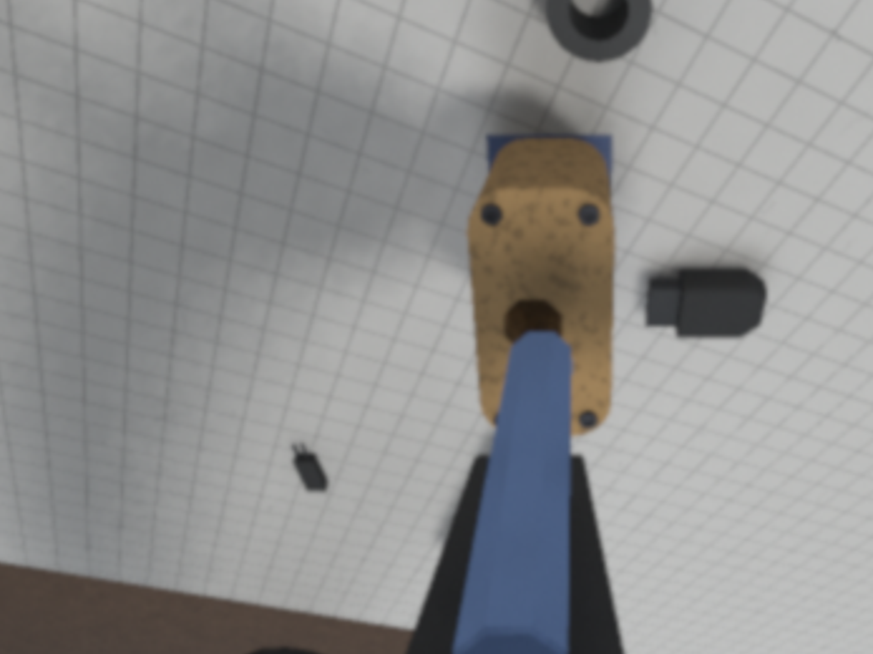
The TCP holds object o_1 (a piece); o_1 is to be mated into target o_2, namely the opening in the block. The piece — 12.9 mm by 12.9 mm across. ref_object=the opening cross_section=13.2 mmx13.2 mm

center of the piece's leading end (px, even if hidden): x=541, y=357
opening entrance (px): x=533, y=325
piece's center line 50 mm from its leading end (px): x=526, y=515
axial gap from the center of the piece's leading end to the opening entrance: 8.2 mm
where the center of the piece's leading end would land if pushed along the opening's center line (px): x=543, y=339
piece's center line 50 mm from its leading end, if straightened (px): x=524, y=524

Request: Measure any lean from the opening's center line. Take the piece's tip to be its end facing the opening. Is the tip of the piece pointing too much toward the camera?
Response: No

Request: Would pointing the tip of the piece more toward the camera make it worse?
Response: No

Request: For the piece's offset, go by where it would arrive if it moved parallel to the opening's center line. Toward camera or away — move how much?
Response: 3.1 mm toward the camera.

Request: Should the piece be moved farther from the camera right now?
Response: No
